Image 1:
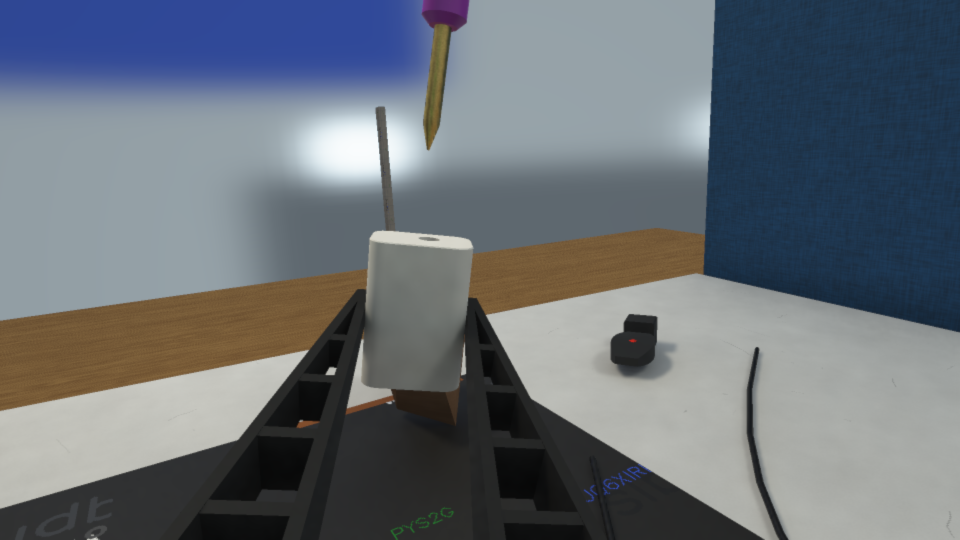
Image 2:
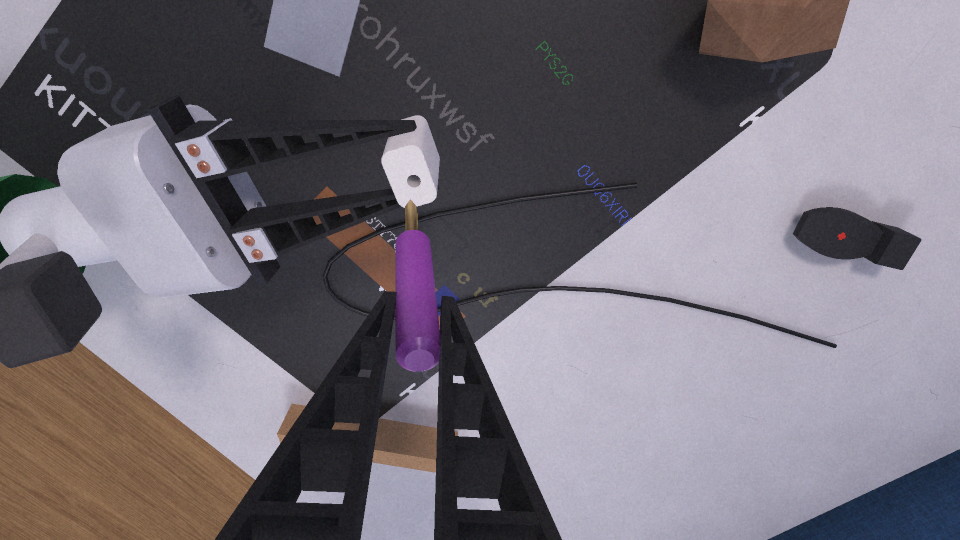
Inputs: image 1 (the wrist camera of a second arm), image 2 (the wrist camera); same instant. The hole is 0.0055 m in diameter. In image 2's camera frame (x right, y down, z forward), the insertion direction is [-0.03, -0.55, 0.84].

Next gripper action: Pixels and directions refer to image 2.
Swing the gripped probe's tail end 6 degrees left, pivoting on its tip. Shift the gripped probe 2.4 mm away from the camera. Then push it straight in.
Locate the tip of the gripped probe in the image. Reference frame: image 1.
(428, 150)
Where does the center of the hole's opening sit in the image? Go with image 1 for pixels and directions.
(429, 239)
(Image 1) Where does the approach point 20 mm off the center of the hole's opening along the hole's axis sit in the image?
(436, 159)
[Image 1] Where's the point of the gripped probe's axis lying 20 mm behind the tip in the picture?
(438, 66)
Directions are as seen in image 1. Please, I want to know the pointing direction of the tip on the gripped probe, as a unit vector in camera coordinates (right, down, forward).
[-0.14, 0.98, 0.13]
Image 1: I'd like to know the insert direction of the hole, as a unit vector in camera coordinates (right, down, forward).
[-0.11, 0.97, 0.22]
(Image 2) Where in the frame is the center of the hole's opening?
(413, 181)
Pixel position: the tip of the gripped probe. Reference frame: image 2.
(410, 200)
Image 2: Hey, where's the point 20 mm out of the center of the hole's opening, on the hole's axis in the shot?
(410, 203)
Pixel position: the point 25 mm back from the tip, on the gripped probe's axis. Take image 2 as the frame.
(412, 234)
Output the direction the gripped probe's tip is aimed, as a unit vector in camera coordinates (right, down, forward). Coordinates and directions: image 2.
[-0.13, -0.55, 0.82]
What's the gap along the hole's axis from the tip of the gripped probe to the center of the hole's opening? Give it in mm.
21.9 mm
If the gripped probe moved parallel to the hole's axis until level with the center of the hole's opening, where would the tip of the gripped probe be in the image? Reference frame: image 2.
(414, 175)
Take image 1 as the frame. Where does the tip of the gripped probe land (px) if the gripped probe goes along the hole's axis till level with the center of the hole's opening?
(420, 237)
